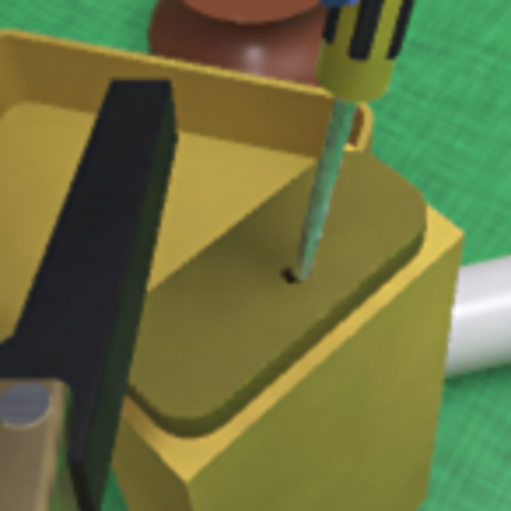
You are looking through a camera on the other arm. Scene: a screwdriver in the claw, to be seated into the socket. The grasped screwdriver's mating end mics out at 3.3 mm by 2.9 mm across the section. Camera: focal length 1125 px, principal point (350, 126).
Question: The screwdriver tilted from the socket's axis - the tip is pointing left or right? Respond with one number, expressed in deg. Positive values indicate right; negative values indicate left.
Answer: -12
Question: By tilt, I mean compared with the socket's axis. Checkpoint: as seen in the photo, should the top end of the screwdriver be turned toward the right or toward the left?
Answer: left
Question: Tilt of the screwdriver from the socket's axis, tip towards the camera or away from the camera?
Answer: towards
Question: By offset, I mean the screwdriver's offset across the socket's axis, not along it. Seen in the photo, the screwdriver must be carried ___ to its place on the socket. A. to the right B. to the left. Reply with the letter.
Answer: B
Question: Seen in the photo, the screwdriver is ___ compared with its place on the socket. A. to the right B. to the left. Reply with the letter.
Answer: A
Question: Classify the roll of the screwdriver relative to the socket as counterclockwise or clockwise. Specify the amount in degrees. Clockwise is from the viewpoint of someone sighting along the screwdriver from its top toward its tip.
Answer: Hard to tell from this view: probably between 29° clockwise and 20° counterclockwise. I'd look again from closer, or from another side.
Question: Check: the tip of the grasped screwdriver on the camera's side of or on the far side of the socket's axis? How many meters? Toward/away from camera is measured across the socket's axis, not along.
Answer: camera's side, 0.0016 m
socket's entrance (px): (292, 273)
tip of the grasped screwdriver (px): (300, 274)
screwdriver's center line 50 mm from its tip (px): (364, 30)
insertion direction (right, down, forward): [0.00, 0.64, 0.77]
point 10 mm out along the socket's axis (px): (290, 239)
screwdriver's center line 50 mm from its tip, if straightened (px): (289, 69)
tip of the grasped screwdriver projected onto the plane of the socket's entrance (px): (301, 281)
